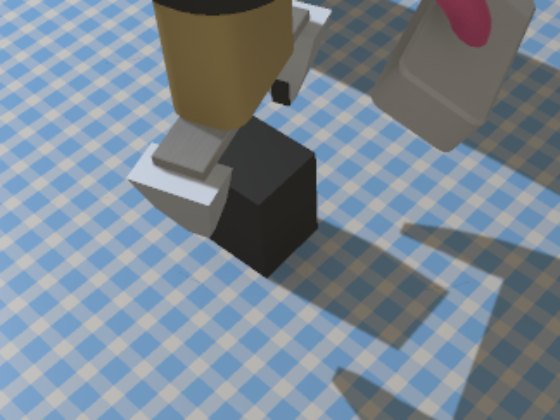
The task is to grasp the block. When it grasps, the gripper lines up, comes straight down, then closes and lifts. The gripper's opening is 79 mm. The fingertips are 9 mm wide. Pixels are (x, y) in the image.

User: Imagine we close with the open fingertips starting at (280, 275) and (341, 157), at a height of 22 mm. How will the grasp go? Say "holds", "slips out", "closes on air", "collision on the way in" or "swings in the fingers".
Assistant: holds
